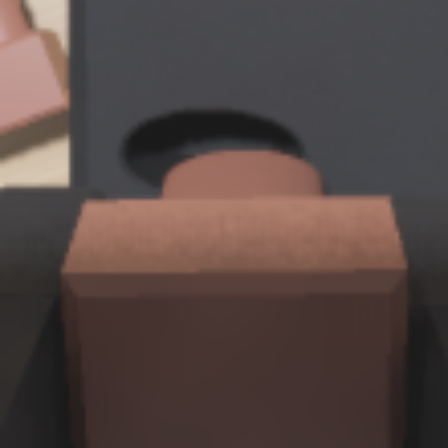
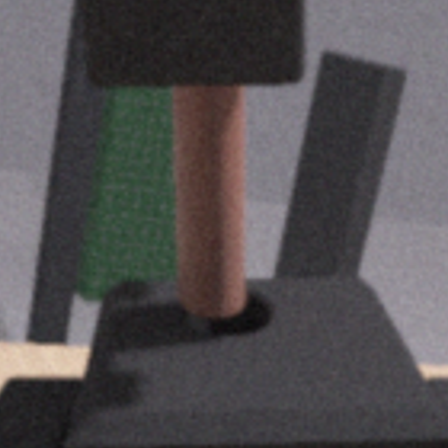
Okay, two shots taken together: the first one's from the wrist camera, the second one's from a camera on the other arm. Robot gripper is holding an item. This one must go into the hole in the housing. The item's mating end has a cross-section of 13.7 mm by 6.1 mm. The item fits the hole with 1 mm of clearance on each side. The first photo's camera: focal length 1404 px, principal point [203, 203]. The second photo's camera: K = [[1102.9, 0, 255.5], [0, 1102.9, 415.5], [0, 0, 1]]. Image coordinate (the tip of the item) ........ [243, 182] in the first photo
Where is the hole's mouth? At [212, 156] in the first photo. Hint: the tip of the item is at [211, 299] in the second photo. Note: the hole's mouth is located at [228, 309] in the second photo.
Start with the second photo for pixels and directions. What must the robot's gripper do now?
Turn the item 3 deg clockwise, as seen from its rear end. Shift the item 1.6 mm right and 2.8 mm away from the camera. Then push it straight in.

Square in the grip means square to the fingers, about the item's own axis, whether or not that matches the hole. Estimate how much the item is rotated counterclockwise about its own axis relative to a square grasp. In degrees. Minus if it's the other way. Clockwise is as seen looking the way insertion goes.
2
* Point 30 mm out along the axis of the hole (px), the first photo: [200, 290]
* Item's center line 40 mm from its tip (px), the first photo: [237, 394]
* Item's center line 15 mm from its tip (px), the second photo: [208, 134]
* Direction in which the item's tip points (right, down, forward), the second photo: [0.00, 0.93, 0.38]
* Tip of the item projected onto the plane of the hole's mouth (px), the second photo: [211, 318]
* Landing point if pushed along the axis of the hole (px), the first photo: [243, 175]
